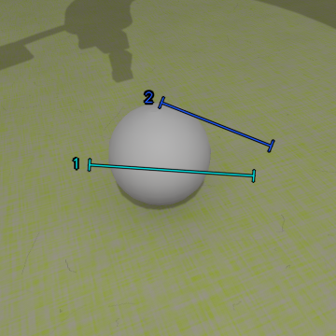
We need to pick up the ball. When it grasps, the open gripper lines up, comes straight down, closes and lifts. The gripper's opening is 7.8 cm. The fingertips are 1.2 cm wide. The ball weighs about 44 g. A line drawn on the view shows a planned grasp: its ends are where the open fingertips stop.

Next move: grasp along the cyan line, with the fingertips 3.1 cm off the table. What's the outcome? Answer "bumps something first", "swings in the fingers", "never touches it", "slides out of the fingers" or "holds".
slides out of the fingers
